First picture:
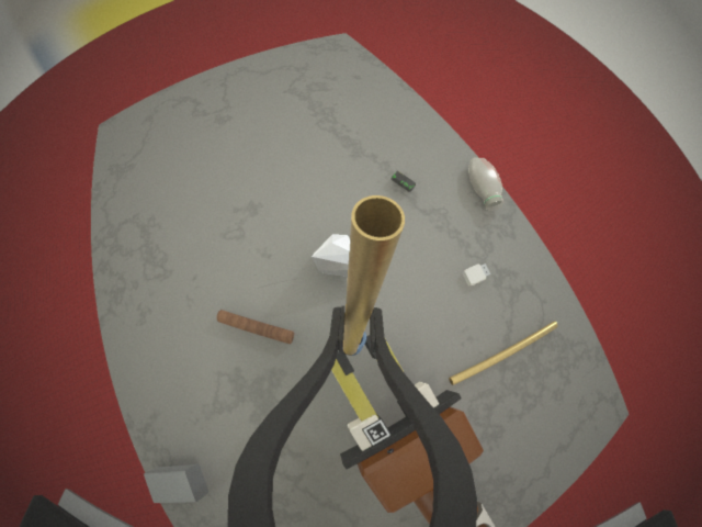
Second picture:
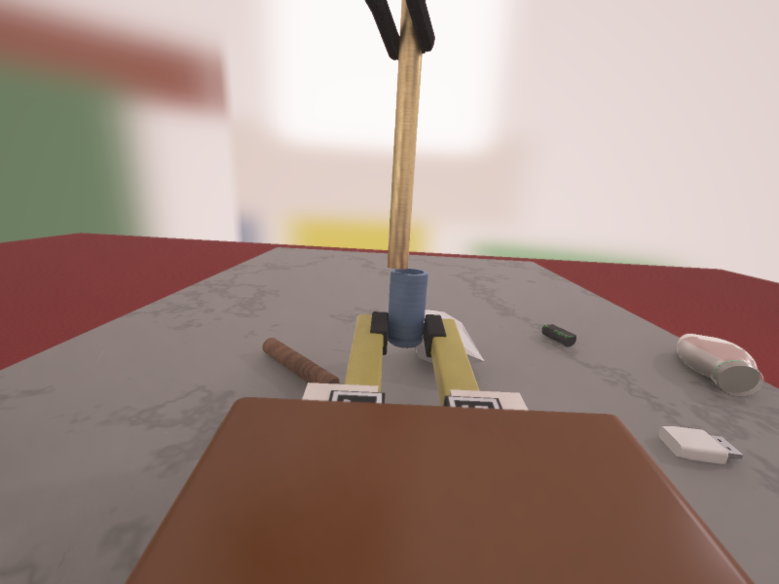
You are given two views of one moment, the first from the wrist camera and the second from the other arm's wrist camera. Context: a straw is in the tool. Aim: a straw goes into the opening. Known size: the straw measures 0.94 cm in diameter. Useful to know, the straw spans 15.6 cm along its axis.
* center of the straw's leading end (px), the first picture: (350, 348)
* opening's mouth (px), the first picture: (353, 336)
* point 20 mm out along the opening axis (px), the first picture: (354, 331)
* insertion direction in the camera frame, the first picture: [-0.03, 0.41, 0.91]
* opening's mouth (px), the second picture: (409, 271)
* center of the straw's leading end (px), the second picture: (397, 267)
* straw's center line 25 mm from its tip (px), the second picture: (400, 210)
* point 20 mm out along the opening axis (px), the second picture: (412, 228)
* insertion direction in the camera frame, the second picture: [-0.05, 0.97, 0.25]
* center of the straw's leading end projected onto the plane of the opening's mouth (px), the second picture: (397, 273)
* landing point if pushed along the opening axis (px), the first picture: (349, 348)
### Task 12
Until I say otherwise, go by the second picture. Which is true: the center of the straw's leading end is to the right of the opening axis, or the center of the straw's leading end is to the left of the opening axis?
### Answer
left
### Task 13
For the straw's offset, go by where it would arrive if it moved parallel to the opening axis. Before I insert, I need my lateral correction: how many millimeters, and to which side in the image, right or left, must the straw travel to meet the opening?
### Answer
5.7 mm, right
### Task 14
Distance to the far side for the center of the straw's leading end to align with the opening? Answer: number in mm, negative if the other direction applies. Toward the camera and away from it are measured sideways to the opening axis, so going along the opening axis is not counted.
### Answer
+6.4
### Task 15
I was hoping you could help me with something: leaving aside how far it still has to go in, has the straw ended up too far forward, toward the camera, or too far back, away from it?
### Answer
forward
